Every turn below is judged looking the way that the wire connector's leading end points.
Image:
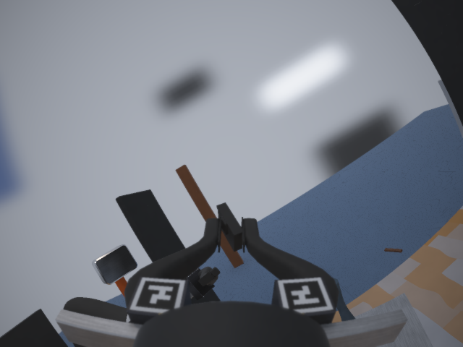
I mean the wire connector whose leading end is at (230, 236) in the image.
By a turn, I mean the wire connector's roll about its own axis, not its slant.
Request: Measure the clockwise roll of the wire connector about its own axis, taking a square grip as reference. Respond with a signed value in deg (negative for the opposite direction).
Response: -26
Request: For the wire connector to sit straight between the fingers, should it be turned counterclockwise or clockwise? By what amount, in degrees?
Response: clockwise, 26°
